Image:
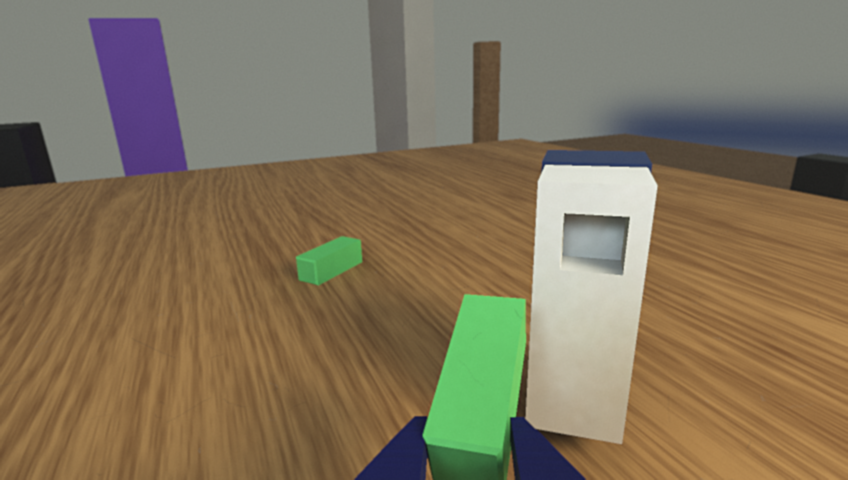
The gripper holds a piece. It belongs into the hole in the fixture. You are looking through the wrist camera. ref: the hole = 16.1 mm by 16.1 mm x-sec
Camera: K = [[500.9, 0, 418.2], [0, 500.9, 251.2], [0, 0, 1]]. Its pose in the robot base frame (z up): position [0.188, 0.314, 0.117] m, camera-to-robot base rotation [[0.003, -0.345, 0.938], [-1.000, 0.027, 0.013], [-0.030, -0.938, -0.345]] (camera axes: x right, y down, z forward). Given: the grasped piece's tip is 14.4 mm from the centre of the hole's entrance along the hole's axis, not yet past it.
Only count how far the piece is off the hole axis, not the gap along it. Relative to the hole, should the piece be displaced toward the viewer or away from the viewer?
Toward the viewer
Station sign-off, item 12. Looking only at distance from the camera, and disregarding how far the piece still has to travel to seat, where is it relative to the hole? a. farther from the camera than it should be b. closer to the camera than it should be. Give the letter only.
a
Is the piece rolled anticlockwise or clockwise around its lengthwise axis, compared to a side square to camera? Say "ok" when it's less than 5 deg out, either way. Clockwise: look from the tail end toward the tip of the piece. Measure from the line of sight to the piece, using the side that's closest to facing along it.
anticlockwise
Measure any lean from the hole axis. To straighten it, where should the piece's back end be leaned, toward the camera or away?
It should be leaned toward the camera.
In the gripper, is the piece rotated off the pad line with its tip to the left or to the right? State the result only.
right
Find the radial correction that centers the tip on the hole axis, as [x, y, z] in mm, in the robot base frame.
[-6.9, -21.8, 16.9]
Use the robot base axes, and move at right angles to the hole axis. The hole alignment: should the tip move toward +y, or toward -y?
-y
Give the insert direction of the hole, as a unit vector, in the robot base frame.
[0.95, -0.30, 0.00]
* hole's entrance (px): (593, 244)
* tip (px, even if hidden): (496, 316)
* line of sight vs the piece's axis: 44 deg
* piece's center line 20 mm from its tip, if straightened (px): (481, 355)
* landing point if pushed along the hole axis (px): (504, 293)
